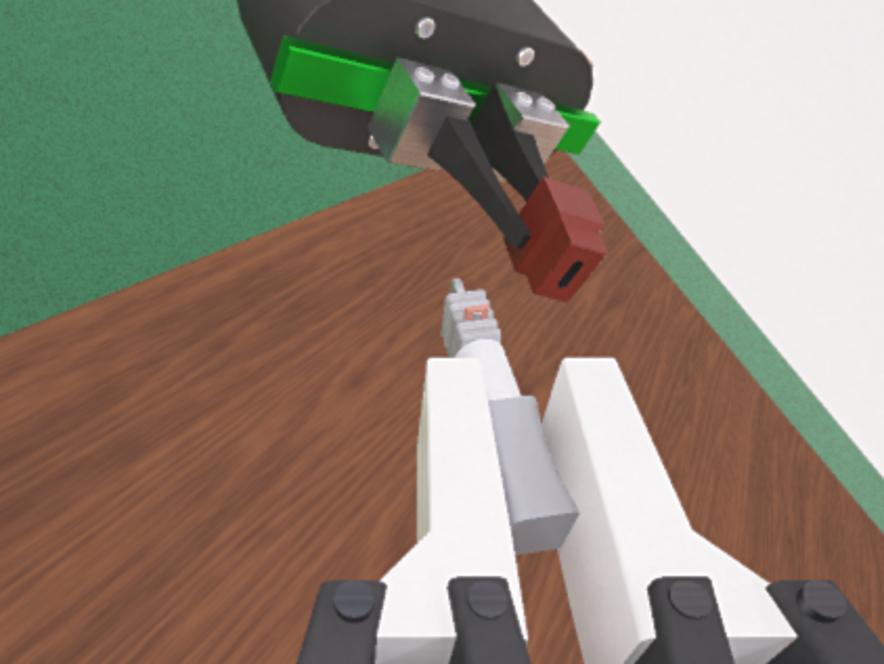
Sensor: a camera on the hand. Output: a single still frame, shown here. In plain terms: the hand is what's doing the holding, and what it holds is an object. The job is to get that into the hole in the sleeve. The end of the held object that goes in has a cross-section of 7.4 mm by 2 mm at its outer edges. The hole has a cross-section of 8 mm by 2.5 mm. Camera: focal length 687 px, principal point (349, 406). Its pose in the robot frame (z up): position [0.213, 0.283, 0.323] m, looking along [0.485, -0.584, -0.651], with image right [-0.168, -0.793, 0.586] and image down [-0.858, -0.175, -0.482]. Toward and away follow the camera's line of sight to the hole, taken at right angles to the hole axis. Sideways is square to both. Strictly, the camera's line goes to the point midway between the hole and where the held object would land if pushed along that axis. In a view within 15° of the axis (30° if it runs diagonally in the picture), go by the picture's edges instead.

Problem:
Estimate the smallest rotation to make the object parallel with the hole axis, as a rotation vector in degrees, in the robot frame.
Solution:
[-1, -1, -5]

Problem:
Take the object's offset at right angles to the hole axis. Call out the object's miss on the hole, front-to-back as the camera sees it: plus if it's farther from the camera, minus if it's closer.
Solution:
-21 mm

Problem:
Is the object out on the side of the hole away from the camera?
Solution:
No

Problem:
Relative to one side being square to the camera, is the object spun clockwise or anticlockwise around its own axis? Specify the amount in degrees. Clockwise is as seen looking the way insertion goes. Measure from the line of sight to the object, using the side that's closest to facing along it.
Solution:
20° clockwise

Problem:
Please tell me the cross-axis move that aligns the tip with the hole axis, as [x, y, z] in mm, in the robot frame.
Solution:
[-4.5, -29.5, 9.4]

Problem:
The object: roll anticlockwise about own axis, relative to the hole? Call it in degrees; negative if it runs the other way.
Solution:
+22

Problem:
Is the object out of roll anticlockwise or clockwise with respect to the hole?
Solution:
anticlockwise

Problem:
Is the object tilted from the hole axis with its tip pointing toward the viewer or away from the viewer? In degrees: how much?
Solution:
4° toward

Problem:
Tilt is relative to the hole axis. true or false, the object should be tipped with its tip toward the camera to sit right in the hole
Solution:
false

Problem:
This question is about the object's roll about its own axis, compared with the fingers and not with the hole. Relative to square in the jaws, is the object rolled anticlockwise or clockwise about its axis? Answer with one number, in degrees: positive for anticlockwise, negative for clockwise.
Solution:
+1

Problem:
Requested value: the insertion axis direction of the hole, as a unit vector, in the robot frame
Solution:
[0.98, -0.17, -0.08]

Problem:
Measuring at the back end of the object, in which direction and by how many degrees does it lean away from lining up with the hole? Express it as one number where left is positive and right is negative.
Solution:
-3°

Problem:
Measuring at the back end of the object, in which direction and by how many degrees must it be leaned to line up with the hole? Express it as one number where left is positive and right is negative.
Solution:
+3°
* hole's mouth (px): (570, 274)
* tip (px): (454, 291)
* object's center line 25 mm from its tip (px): (489, 389)
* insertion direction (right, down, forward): [-0.07, -0.77, 0.63]
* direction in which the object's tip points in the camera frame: [-0.15, -0.79, 0.60]
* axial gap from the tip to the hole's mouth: 15 mm
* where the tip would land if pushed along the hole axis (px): (442, 245)
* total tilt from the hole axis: 5°
